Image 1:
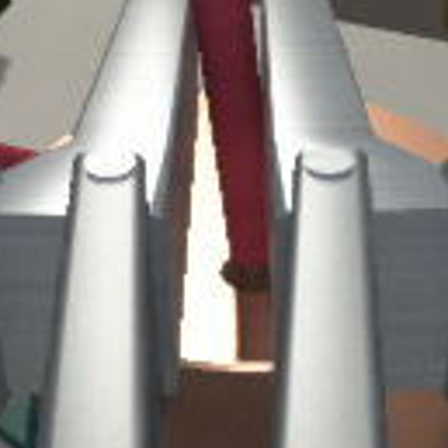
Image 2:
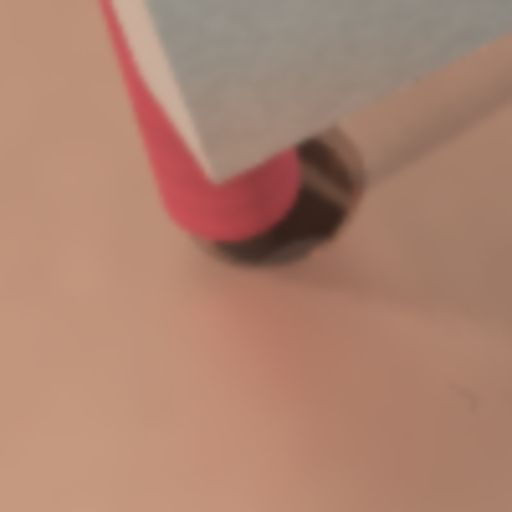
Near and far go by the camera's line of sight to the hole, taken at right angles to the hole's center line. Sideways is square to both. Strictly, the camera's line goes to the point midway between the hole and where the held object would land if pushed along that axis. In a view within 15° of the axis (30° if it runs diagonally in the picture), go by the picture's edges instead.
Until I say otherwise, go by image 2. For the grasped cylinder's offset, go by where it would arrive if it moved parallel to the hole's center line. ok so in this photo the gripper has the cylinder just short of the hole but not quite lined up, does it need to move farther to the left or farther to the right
farther to the right
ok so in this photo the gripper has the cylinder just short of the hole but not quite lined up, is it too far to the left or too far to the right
too far to the left
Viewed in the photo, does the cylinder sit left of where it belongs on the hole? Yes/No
Yes
